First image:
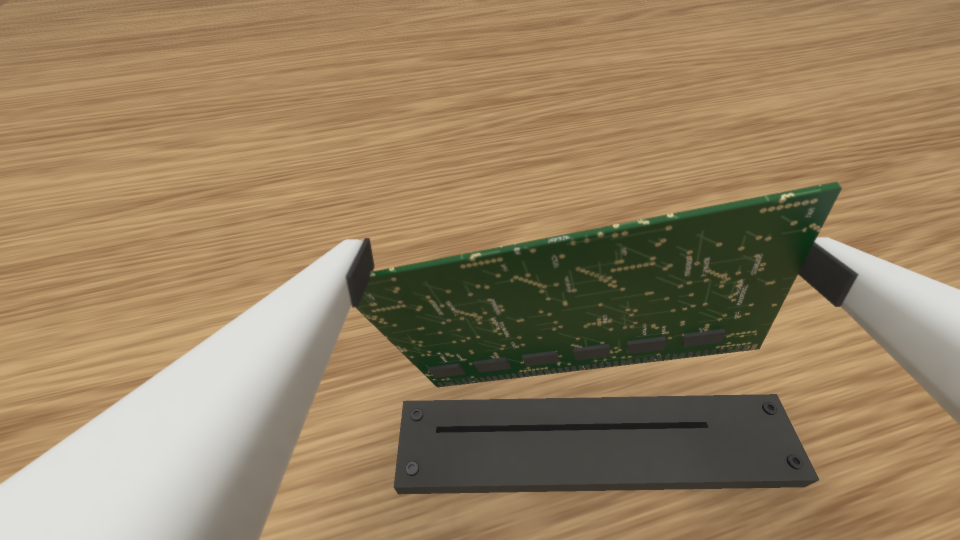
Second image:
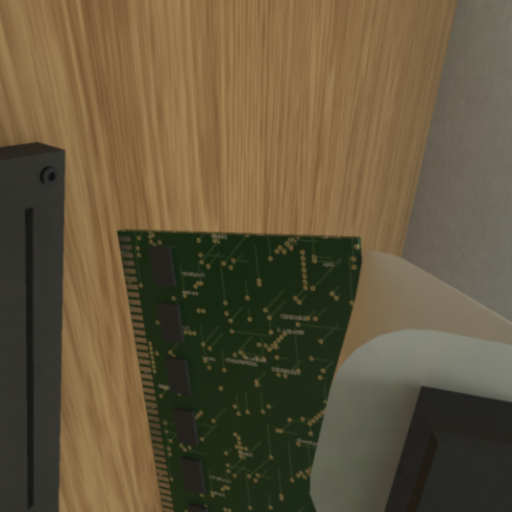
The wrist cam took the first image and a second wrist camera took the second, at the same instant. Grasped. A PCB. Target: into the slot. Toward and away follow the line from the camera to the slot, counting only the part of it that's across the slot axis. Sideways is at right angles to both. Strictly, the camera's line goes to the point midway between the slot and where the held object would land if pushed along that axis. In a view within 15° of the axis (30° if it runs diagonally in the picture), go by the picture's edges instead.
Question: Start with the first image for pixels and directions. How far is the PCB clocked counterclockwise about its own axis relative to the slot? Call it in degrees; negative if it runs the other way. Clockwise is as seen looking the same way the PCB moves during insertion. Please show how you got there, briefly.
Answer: Across its leading end, its midline runs from (444, 384) to (748, 348)
Matched to the slot, that would run from (444, 387) to (747, 345)
So it's rolled about 1° clockwise
So: -1

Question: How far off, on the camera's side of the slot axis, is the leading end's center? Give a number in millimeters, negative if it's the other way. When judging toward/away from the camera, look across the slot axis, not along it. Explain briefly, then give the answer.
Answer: The first image: leading end at (584, 367), slot at (571, 427)
The second image: leading end at (147, 404), slot at (29, 374)
Let g be the gap along the axis, d the offset away from the first image's camera, and s the offset to the right in the first image
s ≈ -2.9 mm
In the first image it looks 17.0 mm out along the axis: 0.39 g + 0.92 d + 0.02 s = 17.0
In the second image it looks 28.3 mm out along the axis: 0.81 g + 0.56 d + 0.19 s = 28.3
Solving: g = 32.3 mm, d = 4.9 mm
So: -4.9

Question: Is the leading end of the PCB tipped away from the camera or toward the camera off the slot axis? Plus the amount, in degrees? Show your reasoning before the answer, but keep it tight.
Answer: Leading end at (584, 367)
50 mm back along its center line: (560, 273)
If it were straight, that would be at (625, 253)
The difference has a component of 32.9 px toward the camera
At about 3.53 px/mm, that's 32.9 / 3.53 = 9.3 mm
Its tail end leans asin(9.3 / 50) = 11° that way, so its leading end points away from the camera
So: away, 11 deg

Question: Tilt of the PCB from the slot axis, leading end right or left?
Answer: right
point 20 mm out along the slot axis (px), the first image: (581, 403)
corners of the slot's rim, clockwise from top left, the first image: (441, 426), (701, 421), (703, 428), (441, 432)
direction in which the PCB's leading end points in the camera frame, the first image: [0.29, 0.57, 0.77]
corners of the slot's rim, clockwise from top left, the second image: (25, 216), (32, 214), (33, 500), (27, 505)
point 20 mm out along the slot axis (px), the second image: (91, 401)
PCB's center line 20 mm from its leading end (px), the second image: (211, 417)
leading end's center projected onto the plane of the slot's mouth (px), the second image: (47, 362)
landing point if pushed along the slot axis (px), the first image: (568, 411)

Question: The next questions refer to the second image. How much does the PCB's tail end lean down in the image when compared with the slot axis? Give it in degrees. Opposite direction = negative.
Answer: -8

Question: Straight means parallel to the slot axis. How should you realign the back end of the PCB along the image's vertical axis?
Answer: Tilt it down
